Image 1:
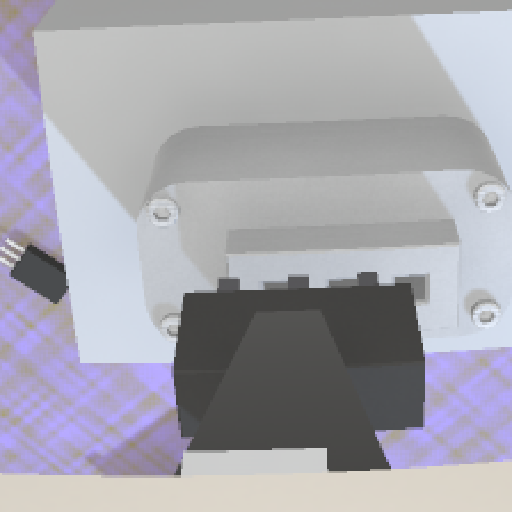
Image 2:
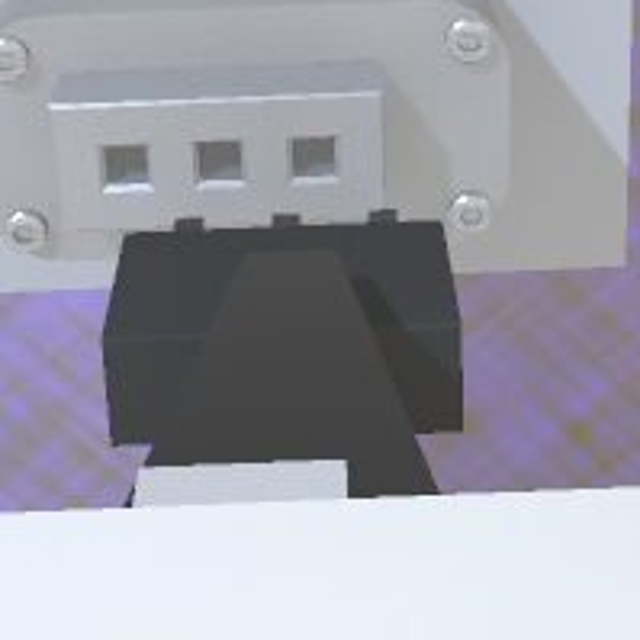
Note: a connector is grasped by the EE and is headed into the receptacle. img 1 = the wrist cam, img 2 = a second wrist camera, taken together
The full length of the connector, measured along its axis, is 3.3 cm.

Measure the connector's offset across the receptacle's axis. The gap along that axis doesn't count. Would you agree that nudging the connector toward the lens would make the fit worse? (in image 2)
No
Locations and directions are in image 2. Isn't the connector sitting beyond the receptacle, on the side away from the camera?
Yes
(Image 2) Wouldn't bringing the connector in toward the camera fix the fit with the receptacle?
Yes
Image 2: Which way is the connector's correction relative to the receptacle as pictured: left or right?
Left
